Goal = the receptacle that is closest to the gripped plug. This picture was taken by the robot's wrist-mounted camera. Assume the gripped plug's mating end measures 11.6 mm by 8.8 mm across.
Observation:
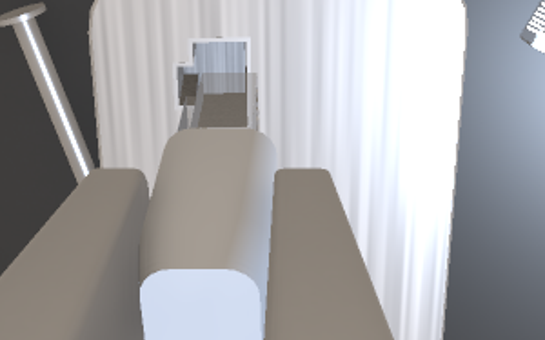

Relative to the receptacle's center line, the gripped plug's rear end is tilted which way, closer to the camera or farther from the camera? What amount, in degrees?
9° farther
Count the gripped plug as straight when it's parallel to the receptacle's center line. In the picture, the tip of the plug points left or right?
right
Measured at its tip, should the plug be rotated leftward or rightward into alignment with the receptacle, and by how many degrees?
Leftward, 4°
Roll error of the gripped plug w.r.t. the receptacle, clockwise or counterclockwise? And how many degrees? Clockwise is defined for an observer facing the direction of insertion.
1° counterclockwise
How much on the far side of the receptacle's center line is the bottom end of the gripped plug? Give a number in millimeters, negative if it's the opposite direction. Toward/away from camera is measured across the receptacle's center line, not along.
0
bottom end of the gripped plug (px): (231, 113)
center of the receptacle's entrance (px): (220, 85)
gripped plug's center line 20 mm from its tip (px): (218, 205)
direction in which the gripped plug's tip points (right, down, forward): [0.00, -0.50, 0.86]
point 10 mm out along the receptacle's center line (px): (220, 109)
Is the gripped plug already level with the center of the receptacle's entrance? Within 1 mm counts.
no
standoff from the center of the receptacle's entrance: 11 mm
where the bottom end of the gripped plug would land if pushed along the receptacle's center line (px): (231, 86)
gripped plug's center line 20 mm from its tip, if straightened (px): (232, 179)
